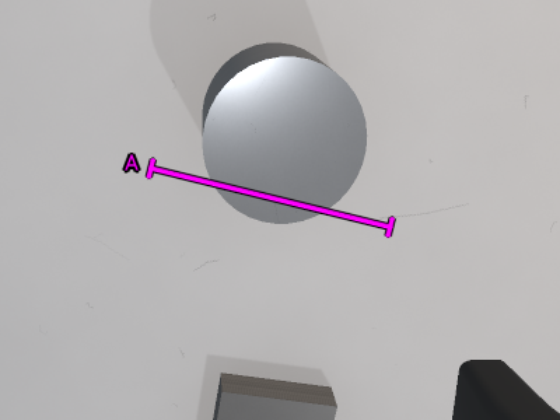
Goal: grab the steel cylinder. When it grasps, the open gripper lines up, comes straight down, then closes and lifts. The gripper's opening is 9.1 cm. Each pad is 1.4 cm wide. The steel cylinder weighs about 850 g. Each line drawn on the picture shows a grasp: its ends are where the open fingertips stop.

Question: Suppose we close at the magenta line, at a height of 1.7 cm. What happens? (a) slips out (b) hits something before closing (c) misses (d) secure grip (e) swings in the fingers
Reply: a
